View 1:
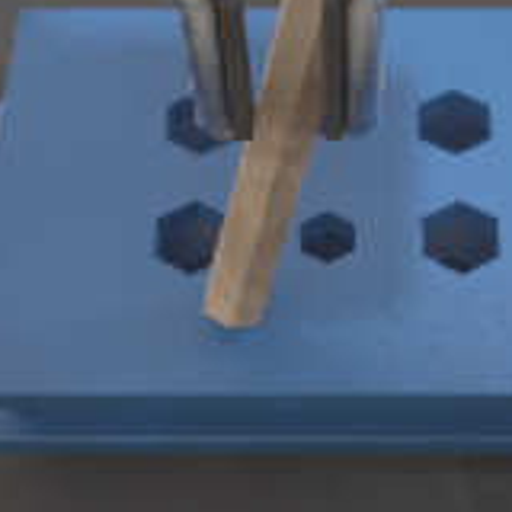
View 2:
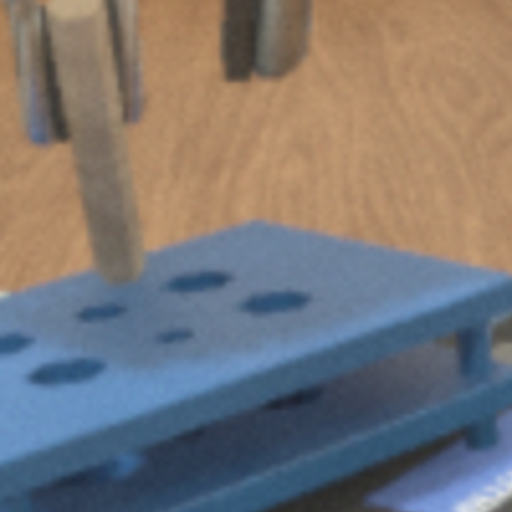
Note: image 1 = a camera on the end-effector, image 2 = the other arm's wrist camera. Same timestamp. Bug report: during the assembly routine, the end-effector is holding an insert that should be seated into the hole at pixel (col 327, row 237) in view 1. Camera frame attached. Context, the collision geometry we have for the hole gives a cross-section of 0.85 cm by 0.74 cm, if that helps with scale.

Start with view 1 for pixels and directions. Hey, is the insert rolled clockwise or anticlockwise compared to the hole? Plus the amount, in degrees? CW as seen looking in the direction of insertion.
0 deg
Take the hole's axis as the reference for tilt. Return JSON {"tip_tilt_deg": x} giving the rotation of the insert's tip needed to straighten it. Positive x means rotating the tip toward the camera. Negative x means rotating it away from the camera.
{"tip_tilt_deg": -25}
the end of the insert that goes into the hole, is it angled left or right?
left
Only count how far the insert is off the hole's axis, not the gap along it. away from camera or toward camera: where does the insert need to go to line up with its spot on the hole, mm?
away from camera, 10.5 mm
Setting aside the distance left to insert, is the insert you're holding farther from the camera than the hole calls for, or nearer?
Nearer
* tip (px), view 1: [231, 308]
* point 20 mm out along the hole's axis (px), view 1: [323, 143]
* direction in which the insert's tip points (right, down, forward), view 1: [-0.29, 0.79, 0.54]
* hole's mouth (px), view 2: [100, 312]
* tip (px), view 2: [120, 267]
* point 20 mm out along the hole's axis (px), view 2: [80, 180]
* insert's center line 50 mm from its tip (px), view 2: [76, 15]
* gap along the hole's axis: 2.0 mm
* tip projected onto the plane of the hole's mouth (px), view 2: [122, 279]
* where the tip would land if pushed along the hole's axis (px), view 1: [233, 316]
